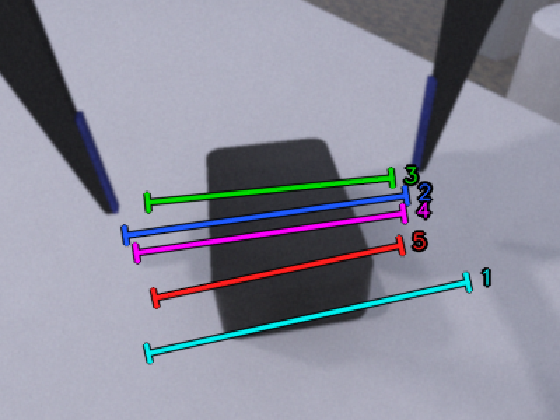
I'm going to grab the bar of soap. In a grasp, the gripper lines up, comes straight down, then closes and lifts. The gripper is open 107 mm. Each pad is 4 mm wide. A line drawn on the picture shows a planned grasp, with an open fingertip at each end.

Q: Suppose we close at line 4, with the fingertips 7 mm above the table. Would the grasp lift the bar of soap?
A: Yes
